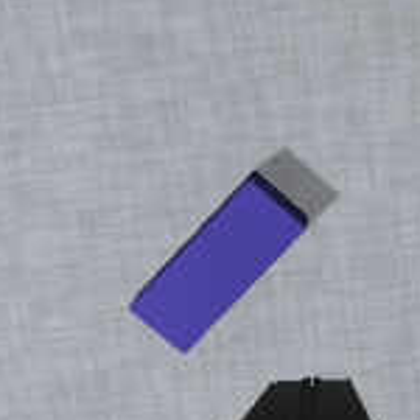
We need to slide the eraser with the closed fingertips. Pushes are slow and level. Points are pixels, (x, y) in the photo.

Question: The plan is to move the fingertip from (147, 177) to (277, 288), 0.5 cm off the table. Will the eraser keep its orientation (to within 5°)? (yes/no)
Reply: no
